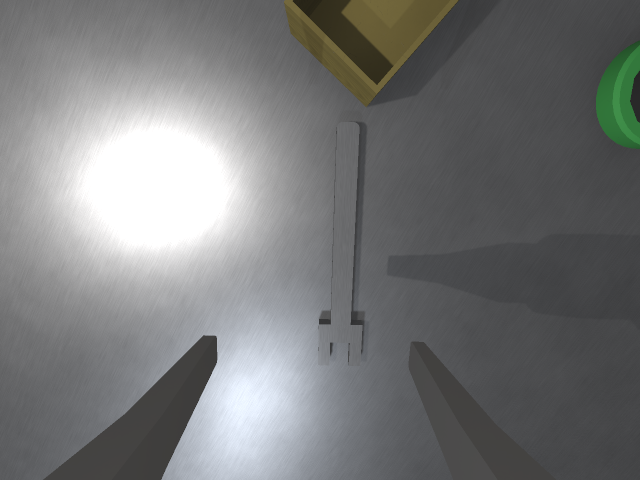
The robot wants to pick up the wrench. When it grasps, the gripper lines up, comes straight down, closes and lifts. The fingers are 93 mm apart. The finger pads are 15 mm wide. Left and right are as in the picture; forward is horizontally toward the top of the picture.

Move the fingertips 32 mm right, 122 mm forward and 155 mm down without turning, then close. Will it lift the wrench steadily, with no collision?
No.
